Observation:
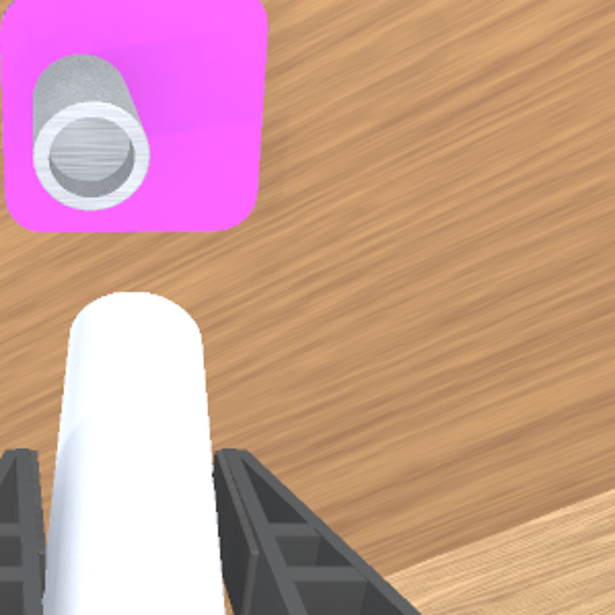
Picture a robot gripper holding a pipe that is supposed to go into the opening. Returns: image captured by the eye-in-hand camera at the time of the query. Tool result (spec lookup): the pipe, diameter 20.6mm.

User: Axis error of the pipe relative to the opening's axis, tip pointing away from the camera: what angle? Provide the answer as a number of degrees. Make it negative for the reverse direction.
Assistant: -8
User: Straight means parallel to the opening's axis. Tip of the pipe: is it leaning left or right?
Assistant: Right.
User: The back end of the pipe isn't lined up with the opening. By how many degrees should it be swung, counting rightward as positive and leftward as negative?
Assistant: +8°
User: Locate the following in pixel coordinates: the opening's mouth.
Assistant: (91, 157)
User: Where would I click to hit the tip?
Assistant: (134, 344)
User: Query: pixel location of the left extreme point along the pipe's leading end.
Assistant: (70, 348)
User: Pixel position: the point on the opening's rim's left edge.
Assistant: (49, 166)
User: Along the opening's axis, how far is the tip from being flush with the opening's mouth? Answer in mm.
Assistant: 84.7 mm
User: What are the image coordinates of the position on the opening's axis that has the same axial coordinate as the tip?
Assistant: (128, 342)
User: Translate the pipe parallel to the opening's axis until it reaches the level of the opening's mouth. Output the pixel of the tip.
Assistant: (95, 158)
